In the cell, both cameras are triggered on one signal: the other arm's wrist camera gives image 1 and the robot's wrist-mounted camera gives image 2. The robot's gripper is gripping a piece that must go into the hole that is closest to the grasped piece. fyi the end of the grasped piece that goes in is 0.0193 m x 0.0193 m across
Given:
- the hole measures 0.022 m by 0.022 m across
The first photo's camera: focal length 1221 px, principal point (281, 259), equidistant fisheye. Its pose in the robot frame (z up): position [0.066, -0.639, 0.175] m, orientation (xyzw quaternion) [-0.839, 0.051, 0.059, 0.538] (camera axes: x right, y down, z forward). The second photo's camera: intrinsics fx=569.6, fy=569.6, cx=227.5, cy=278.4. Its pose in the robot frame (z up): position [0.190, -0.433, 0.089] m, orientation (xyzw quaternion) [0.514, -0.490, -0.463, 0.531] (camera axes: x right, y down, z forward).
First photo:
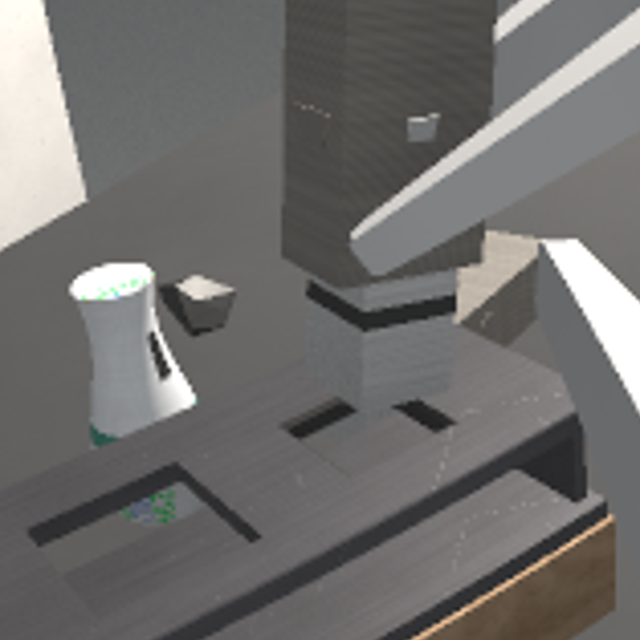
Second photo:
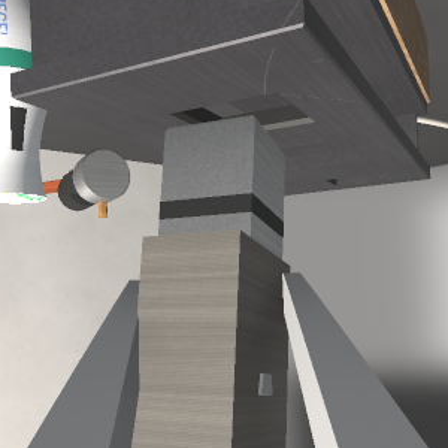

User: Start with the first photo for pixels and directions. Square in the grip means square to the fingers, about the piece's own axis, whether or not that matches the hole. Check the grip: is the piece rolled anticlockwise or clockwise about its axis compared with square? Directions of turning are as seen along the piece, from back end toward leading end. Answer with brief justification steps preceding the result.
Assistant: Across its leading end, its midline runs from (334, 394) to (417, 374)
Square in the fingers, that would run from (327, 385) to (425, 382)
So it's rolled about 24° anticlockwise
Answer: anticlockwise

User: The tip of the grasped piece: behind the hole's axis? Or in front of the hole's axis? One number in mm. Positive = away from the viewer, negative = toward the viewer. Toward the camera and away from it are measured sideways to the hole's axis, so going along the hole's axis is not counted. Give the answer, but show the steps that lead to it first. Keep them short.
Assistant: The first photo: leading end at (376, 384), hole at (366, 424)
The second photo: leading end at (227, 140), hole at (245, 118)
Let g be the gap along the axis, d the offset away from the first photo's camera, and s the offset to the right in the first photo
s ≈ 2.9 mm
In the first photo it looks 7.0 mm out along the axis: 0.84 g + 0.54 d = 7.0
In the second photo it looks -3.9 mm across the axis (right is positive): -0.99 d + 0.15 s = -3.9
Solving: g = 5.5 mm, d = 4.4 mm
Answer: 4.4

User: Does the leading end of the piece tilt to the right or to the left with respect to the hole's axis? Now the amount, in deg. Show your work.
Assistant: Leading end at (376, 384)
50 mm back along its center line: (387, 118)
If it were straight, that would be at (340, 129)
The difference has a component of 49.1 px to the right
At about 5.91 px/mm, that's 49.1 / 5.91 = 8.3 mm
Its back end leans asin(8.3 / 50) = 10° that way, so its leading end points to the left
Answer: 10 degrees left

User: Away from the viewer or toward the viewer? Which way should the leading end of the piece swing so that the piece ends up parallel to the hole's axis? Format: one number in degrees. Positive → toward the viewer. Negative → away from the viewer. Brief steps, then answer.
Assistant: If it were straight, the piece would be seen about 59° from end-on
It's seen about 66° from end-on
Its back end leans 66 - 59 = 7° away from the viewer, so its leading end points toward the viewer
Answer: -7
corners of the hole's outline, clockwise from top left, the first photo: (284, 425), (378, 380), (450, 422), (352, 473)
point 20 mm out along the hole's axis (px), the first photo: (352, 329)
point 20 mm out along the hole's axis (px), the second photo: (249, 210)
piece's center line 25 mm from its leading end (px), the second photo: (222, 256)
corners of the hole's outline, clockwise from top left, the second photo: (175, 114), (274, 94), (309, 121), (222, 136)
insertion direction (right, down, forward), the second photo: [-0.04, -1.00, 0.01]
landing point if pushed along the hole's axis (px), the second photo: (226, 114)
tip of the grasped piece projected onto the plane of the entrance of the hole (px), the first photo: (380, 409)

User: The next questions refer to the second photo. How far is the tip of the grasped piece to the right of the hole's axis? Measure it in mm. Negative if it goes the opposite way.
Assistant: -4.0
